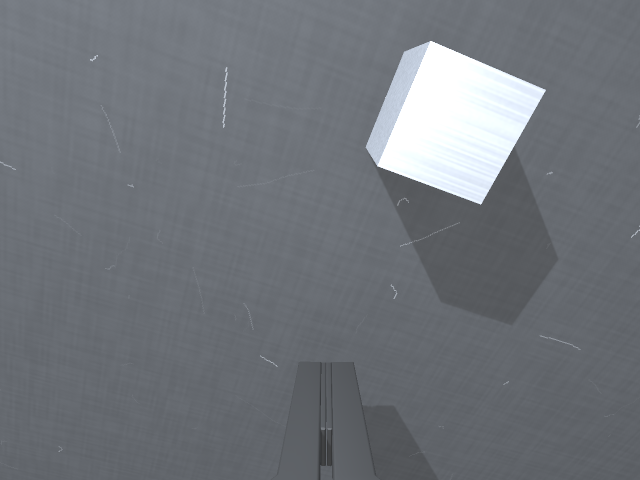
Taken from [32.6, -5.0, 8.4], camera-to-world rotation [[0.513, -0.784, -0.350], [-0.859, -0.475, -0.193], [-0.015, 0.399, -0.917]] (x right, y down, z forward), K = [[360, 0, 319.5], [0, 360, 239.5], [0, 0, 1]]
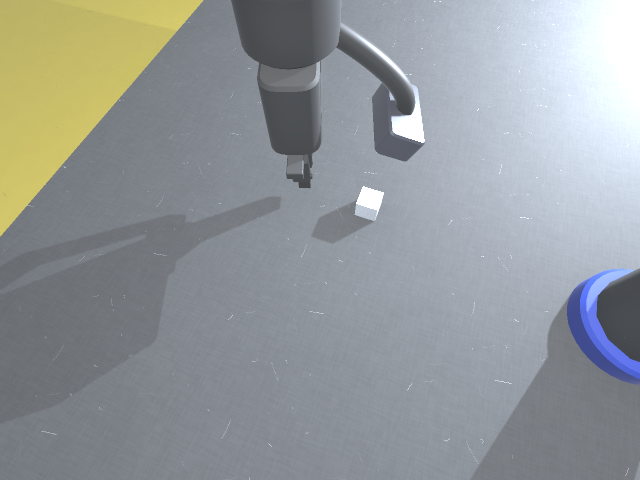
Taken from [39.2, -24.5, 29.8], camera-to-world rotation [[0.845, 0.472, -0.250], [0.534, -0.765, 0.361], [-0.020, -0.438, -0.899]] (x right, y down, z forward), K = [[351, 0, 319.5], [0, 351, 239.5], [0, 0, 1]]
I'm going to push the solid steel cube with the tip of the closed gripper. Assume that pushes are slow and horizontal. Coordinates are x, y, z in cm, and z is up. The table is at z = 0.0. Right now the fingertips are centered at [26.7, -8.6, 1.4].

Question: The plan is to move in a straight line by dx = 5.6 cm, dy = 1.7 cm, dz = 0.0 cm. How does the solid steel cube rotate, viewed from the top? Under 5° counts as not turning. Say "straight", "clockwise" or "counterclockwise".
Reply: clockwise

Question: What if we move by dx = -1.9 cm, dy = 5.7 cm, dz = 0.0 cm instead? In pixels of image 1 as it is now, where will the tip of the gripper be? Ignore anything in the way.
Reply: [82, 336]
